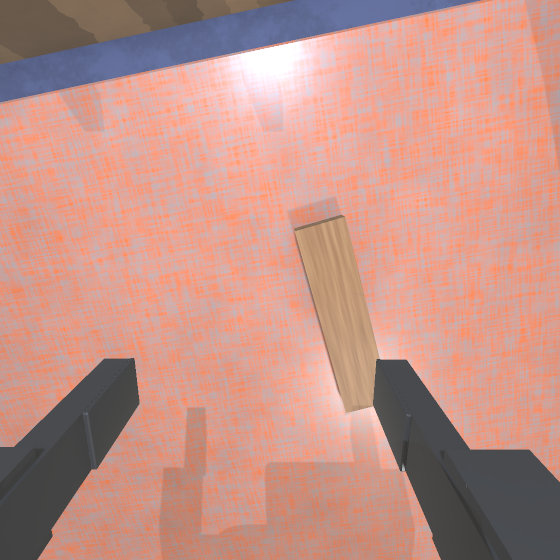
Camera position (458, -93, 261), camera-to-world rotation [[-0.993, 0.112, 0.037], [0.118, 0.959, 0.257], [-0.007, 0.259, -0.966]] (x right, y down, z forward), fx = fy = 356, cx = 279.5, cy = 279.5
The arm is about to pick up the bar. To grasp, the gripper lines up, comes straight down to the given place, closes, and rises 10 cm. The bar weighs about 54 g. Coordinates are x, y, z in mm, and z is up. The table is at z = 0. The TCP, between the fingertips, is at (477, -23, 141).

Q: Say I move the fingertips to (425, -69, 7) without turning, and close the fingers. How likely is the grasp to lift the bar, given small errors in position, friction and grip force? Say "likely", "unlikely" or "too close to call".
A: too close to call

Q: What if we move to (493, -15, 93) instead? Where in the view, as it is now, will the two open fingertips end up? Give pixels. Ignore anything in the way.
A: (146, 348) and (320, 349)

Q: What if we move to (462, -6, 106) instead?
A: (202, 369) and (387, 370)

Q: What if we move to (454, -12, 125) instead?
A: (209, 377) and (419, 377)

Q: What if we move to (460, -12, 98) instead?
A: (207, 350) and (386, 350)
